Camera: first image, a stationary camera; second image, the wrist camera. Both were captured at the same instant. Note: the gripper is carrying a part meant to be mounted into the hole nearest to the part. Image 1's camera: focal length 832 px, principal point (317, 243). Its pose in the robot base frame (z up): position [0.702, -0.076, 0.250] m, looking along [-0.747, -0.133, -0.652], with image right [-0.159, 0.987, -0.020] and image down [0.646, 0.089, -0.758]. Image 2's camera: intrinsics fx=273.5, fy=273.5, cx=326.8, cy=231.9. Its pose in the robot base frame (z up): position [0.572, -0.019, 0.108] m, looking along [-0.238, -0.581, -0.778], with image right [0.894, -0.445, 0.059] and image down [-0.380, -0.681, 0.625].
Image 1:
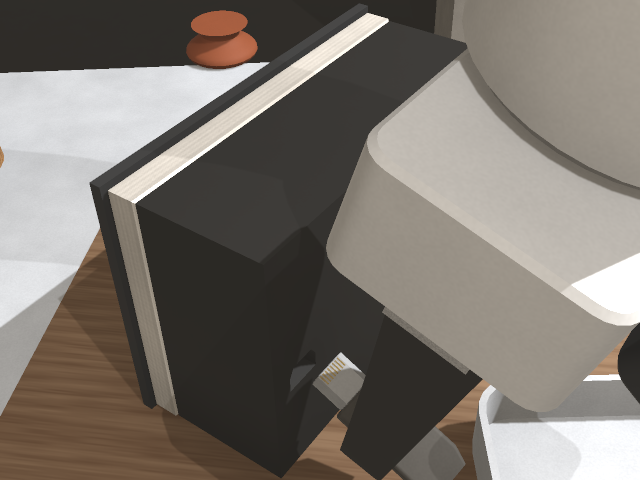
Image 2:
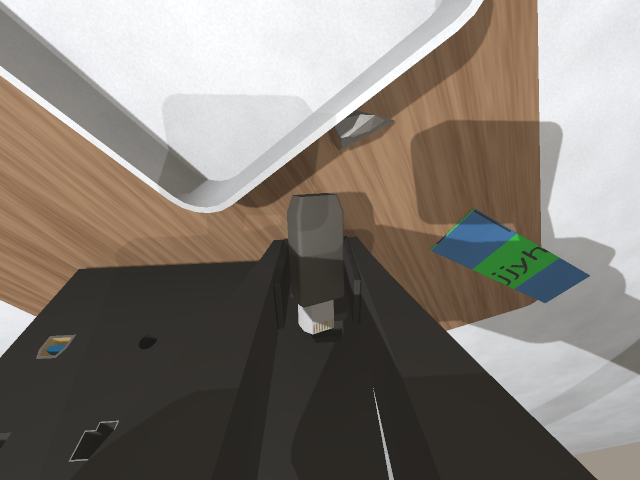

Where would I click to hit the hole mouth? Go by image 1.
(303, 368)

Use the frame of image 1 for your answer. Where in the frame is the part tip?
(326, 367)

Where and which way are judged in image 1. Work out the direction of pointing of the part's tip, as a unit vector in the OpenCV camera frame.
[-0.74, -0.66, 0.13]

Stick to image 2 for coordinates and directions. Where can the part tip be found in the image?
(318, 325)

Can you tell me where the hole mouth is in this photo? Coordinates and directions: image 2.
(327, 331)

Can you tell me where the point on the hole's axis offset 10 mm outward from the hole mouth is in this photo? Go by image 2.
(326, 317)

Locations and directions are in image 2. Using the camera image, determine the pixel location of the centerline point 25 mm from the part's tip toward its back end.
(316, 265)

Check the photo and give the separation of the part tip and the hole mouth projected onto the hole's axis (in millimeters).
6.8

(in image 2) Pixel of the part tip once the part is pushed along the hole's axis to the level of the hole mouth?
(318, 335)

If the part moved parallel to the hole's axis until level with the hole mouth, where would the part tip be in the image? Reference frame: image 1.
(309, 358)

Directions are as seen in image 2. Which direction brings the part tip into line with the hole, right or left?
right

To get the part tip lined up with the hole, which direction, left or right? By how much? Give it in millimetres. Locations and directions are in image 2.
3.4 mm right

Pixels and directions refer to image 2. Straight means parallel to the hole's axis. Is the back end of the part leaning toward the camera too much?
No

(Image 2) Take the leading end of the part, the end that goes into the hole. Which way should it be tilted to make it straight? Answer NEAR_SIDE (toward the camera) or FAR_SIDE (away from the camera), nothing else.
FAR_SIDE

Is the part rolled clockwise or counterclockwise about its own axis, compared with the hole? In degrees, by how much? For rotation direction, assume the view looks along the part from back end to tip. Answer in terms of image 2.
25° counterclockwise

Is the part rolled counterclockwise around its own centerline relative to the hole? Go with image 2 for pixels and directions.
yes

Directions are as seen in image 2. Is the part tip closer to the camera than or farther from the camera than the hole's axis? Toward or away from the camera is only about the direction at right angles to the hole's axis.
closer
